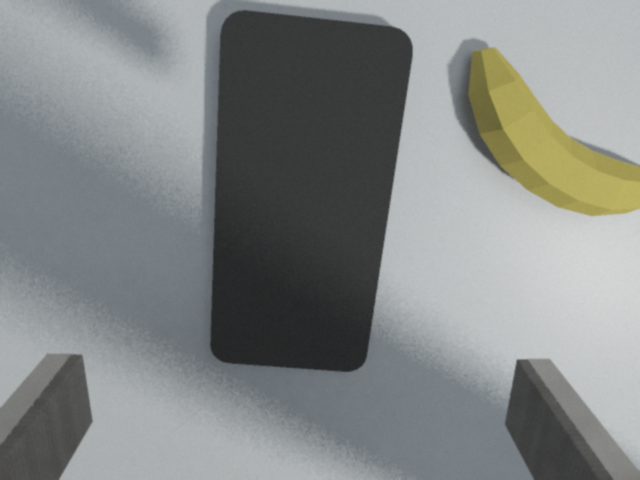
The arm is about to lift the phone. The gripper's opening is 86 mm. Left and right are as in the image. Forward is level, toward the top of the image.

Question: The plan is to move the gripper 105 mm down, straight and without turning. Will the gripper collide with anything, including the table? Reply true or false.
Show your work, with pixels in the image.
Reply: Path of the gripper's tip: (301, 389) to (304, 226)
Height above the table: 139 mm to 34 mm
Nothing is in the way.
Answer: false
